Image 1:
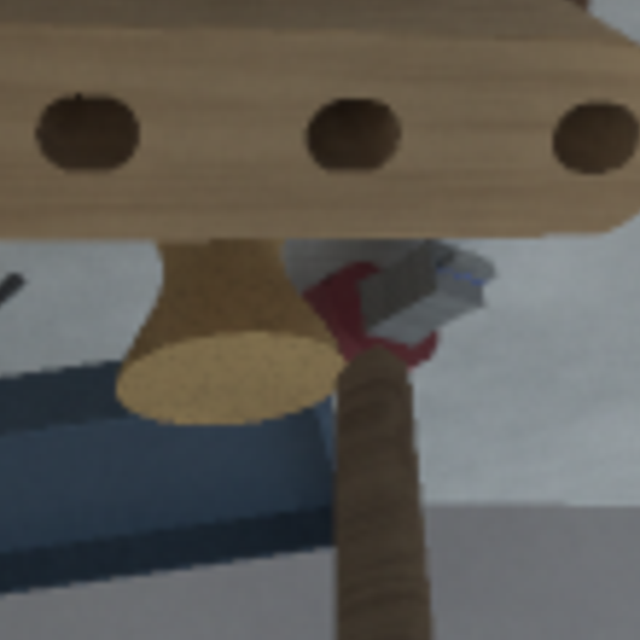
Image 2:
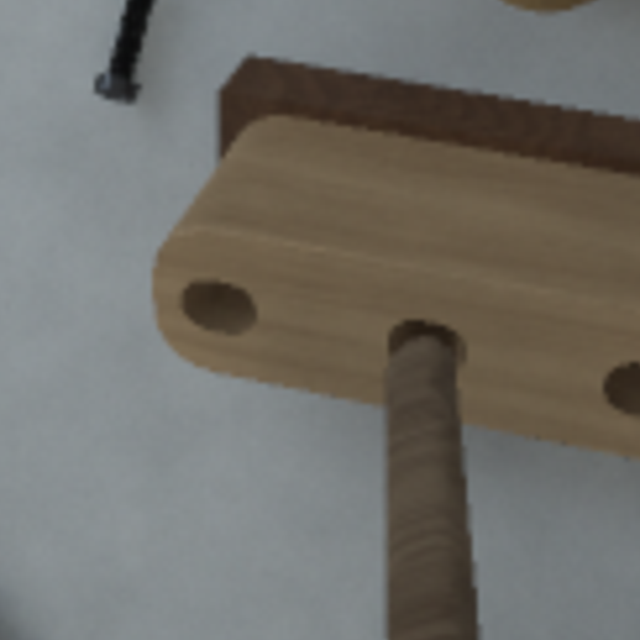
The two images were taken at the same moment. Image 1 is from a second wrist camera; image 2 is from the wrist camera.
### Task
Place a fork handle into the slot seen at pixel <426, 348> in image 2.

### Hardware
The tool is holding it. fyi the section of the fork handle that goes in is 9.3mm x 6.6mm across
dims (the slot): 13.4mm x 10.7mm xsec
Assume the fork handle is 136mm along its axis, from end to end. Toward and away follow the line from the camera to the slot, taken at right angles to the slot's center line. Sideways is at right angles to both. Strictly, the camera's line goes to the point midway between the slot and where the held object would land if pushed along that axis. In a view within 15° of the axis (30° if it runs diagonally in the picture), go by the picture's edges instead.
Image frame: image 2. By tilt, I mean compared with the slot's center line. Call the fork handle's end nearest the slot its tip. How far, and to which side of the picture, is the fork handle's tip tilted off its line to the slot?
11° to the left
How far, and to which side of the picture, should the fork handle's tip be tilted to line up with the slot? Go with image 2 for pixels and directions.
11° to the right
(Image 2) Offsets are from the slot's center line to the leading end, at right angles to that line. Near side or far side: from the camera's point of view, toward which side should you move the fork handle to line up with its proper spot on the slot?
Far side
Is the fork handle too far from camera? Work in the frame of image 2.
No
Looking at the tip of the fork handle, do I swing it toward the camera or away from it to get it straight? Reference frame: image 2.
Toward
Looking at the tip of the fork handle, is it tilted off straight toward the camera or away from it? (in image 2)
Away
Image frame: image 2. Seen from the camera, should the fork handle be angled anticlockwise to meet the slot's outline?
No
